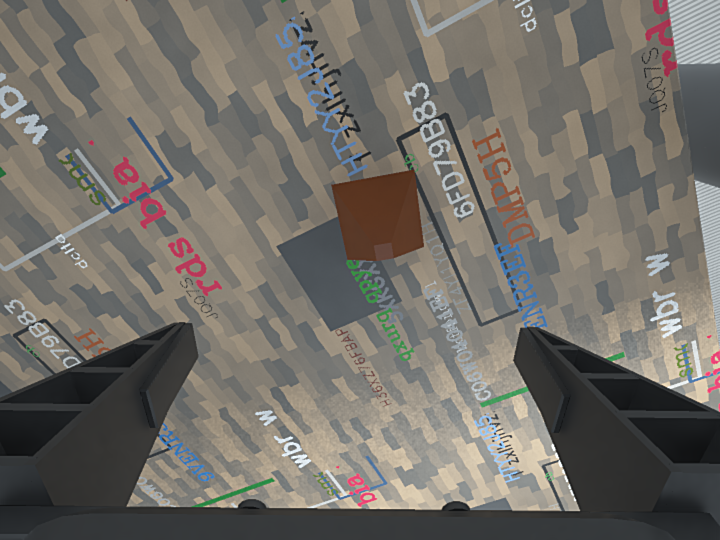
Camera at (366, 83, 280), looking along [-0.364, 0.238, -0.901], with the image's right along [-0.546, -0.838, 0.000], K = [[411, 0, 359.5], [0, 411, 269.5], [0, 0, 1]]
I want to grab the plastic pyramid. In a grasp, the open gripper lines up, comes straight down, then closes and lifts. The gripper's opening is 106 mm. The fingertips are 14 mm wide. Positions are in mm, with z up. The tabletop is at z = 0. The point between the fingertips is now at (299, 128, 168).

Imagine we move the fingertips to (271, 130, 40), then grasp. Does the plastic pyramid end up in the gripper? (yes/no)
yes
